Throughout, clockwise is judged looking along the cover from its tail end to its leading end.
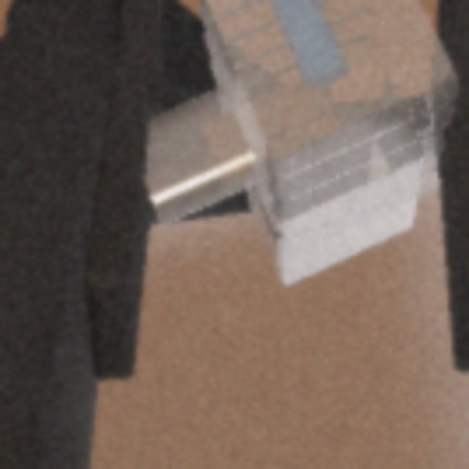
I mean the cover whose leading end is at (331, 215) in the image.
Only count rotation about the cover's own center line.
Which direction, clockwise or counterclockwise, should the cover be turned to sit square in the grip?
Clockwise
